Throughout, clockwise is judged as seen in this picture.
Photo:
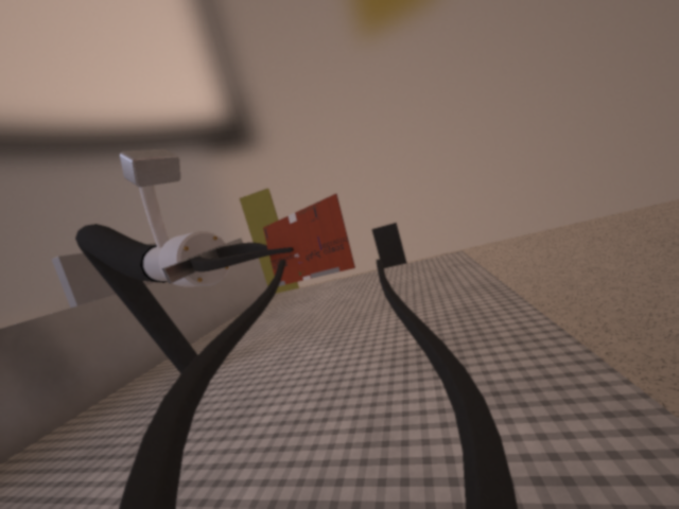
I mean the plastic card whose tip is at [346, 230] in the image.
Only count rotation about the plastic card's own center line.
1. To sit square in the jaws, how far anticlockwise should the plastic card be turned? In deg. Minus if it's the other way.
15
